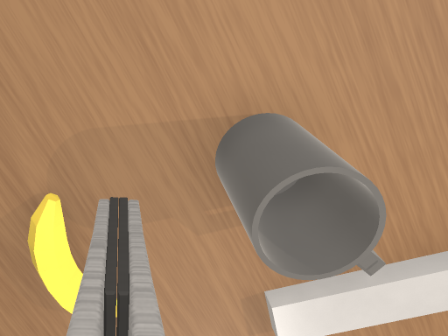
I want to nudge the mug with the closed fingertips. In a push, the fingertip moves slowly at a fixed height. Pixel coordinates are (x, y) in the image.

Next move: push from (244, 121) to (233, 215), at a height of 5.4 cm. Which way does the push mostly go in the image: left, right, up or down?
down

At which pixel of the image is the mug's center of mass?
(288, 187)

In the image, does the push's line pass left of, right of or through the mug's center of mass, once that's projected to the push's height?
Left of it

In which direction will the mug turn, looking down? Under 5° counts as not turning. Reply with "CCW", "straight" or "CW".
CCW
